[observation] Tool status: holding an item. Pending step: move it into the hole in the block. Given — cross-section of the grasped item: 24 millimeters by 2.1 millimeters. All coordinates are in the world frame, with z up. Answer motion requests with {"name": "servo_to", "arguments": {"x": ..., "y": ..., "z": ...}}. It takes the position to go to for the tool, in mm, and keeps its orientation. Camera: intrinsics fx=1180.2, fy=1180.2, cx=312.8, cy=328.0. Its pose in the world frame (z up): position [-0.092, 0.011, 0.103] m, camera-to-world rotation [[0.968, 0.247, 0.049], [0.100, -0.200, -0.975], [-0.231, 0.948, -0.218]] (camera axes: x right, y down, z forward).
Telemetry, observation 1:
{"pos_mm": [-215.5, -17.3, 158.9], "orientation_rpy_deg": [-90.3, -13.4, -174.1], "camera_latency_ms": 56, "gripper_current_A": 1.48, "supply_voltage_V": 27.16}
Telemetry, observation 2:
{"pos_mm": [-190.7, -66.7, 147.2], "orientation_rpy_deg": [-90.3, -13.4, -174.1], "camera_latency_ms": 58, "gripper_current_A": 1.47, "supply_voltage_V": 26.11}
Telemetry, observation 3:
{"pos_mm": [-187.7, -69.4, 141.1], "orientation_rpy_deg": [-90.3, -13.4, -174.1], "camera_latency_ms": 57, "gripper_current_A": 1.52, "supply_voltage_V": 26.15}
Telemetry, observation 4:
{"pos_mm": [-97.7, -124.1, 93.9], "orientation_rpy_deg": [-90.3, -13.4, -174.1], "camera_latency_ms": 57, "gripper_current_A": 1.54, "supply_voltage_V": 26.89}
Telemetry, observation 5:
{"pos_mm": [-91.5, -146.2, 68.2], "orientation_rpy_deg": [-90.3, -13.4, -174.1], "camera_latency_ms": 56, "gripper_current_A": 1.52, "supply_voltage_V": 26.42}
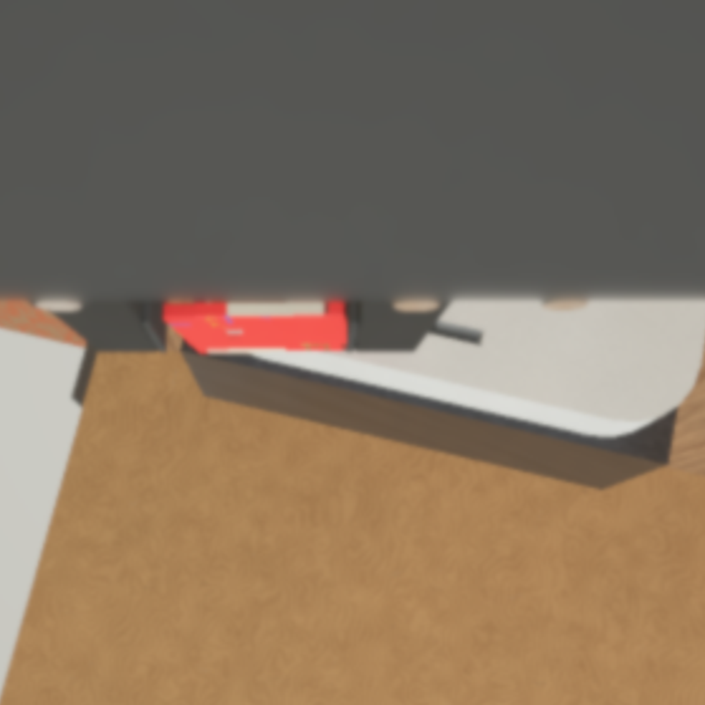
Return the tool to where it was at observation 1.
{"name": "servo_to", "arguments": {"x": -215.5, "y": -17.3, "z": 158.9}}
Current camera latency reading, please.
56 ms
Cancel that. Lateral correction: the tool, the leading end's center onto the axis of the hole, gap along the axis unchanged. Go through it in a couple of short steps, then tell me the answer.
Now at [-91.5, -146.2, 68.2]
Move by [19.4, 2.0, -9.0]
x: -91.5 + 19.4 = -72.1
y: -146.2 + 2.0 = -144.2
z: 68.2 - 9.0 = 59.2
=> {"name": "servo_to", "arguments": {"x": -72.1, "y": -144.2, "z": 59.2}}
